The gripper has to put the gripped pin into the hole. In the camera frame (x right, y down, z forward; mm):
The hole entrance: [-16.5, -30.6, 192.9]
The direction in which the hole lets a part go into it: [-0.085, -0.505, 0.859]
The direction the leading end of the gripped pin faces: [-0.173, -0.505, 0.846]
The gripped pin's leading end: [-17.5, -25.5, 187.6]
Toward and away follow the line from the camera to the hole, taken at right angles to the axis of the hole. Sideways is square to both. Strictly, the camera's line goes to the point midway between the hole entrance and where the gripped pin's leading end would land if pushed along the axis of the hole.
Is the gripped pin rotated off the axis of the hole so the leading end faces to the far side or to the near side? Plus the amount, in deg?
0 degrees
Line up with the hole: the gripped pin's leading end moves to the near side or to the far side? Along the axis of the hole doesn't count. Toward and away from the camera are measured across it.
Near side
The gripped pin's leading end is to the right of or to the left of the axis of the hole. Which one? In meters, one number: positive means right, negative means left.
-0.0015
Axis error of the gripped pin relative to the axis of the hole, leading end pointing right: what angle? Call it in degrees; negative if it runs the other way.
-5
